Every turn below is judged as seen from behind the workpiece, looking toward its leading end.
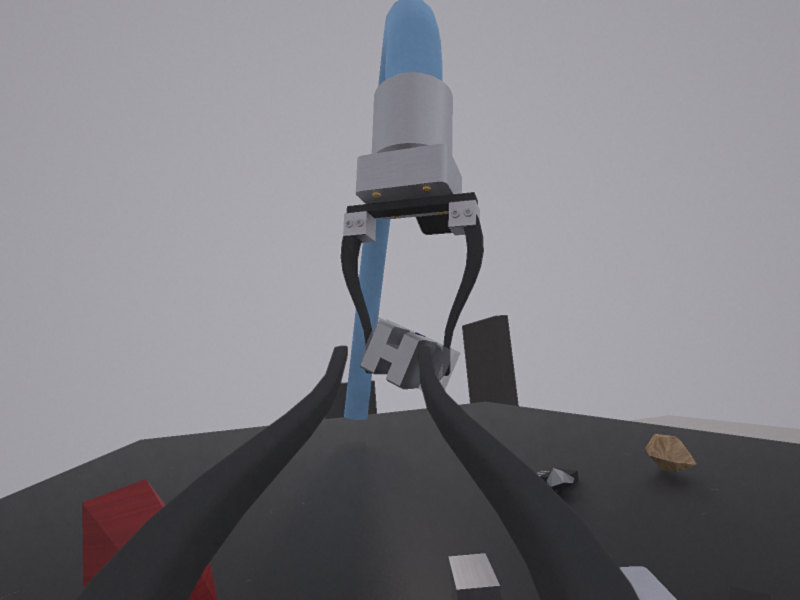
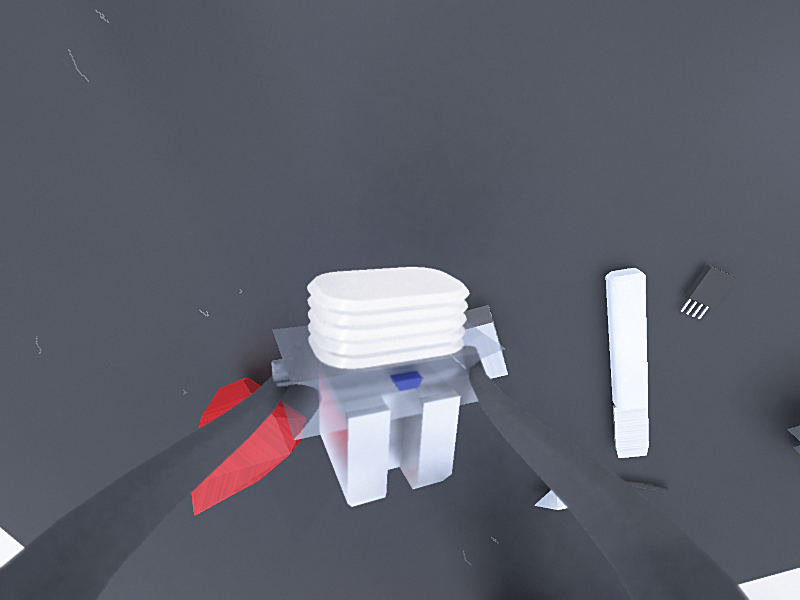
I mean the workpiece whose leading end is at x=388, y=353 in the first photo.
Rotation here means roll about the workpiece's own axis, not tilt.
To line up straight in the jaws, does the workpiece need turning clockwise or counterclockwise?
Clockwise
